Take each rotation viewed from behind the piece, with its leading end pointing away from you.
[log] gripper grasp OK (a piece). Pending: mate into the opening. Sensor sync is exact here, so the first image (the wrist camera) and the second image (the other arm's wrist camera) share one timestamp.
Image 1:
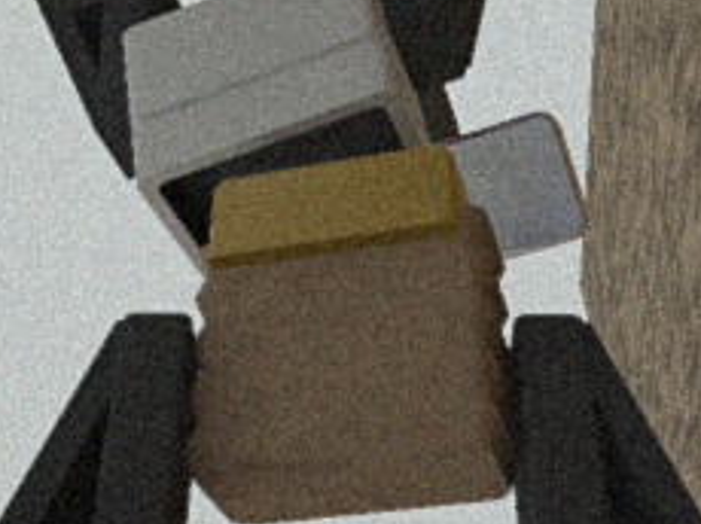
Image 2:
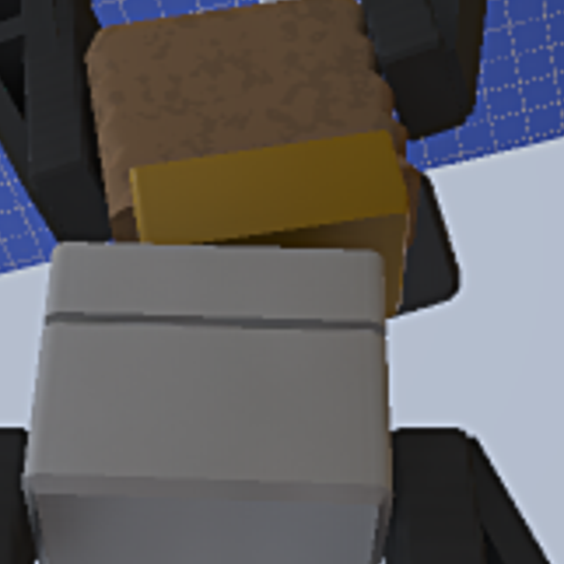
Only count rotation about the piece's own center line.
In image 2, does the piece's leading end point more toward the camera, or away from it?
Toward
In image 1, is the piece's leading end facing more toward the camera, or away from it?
Away
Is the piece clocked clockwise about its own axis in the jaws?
No
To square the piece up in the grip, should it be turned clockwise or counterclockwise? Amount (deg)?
Clockwise, 15.5 deg
